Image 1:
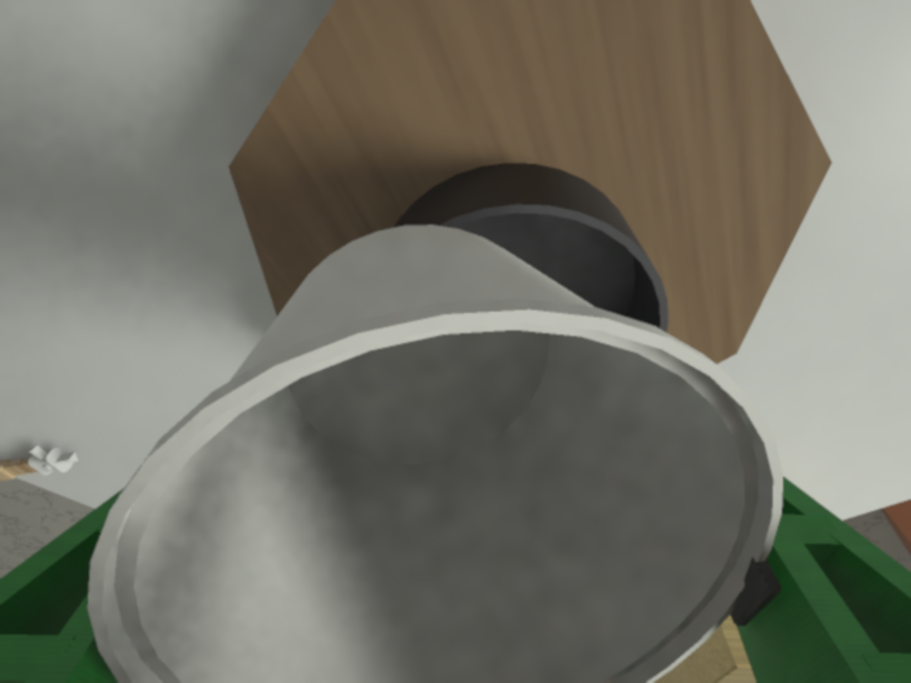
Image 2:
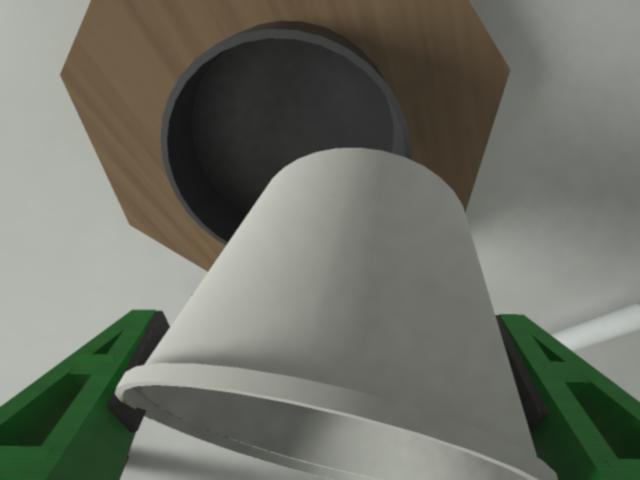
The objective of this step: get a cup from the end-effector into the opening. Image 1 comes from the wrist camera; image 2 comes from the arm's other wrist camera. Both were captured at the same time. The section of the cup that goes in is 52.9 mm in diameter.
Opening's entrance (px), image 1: (512, 347)
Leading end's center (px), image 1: (421, 361)
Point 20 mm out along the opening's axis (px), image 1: (520, 411)
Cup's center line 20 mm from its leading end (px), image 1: (434, 425)
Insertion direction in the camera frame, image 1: [0.02, -0.64, 0.77]
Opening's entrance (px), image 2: (287, 174)
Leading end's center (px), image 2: (357, 235)
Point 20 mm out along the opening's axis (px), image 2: (278, 213)
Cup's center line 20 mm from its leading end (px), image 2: (346, 301)
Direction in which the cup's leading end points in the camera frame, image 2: [0.20, -0.74, 0.64]
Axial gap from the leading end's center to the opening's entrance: 15.8 mm
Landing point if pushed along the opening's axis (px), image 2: (353, 203)
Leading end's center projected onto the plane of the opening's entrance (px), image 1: (427, 313)
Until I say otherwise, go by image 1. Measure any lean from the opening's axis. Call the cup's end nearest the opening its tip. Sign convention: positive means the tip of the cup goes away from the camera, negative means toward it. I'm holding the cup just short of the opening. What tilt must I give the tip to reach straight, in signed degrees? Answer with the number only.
-10.9
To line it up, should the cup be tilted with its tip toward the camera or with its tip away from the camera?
Tilt it 10.9° with its tip toward the camera.
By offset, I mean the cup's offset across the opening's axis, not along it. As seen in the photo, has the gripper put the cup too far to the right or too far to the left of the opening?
It has put it too far to the left.
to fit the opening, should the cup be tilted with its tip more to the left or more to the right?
right
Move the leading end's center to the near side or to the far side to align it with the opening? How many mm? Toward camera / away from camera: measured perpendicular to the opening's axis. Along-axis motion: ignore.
Far side, 10.1 mm
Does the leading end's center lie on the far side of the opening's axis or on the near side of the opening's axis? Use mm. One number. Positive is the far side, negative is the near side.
-10.1
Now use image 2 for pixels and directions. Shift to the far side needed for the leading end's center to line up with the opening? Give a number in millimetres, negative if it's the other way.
-9.0
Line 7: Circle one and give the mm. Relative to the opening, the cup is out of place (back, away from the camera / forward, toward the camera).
Back, away from the camera, 9.0 mm
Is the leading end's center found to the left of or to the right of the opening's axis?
Right
